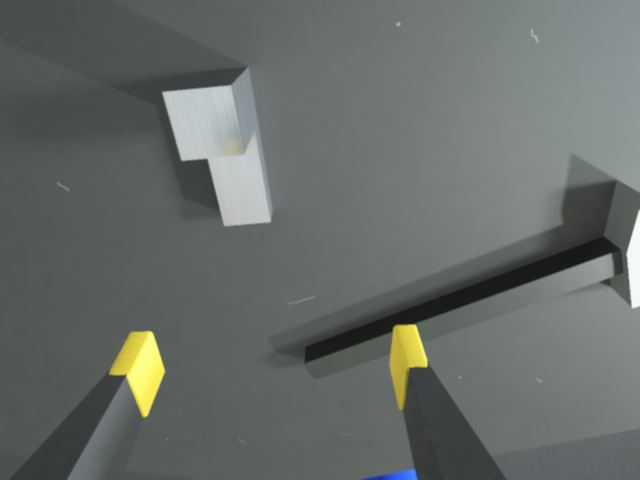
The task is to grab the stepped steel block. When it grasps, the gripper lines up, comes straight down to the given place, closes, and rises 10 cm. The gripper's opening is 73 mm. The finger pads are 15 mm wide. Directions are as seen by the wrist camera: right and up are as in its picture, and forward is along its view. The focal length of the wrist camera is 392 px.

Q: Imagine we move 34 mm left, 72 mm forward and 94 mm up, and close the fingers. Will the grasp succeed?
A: Yes

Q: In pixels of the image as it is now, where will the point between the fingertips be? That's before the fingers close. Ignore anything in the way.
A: [224, 120]
